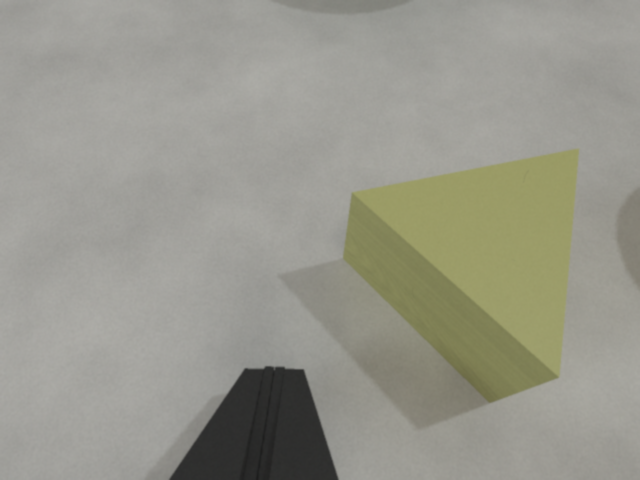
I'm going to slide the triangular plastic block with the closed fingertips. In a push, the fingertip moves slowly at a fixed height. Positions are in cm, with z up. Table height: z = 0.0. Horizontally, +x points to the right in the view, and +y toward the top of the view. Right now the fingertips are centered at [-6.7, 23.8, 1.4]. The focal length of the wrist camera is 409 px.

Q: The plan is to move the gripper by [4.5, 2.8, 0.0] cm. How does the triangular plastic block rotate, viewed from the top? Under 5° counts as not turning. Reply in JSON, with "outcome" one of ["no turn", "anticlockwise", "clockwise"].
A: {"outcome": "no turn"}

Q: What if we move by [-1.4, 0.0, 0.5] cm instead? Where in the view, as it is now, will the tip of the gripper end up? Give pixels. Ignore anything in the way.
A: [213, 380]
